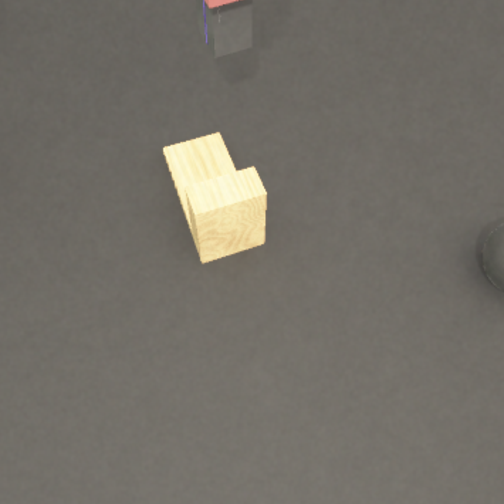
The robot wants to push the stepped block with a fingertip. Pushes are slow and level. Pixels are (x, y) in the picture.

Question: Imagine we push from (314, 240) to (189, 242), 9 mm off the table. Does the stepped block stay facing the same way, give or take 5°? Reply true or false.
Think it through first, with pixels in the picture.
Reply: In the picture, it goes mostly left.
The center of mass is at (219, 203). Projected to the push's height, it's at (219, 212).
The push's line passes below the center of mass.
Pushing left, below the center of mass, turns it clockwise.
Answer: false
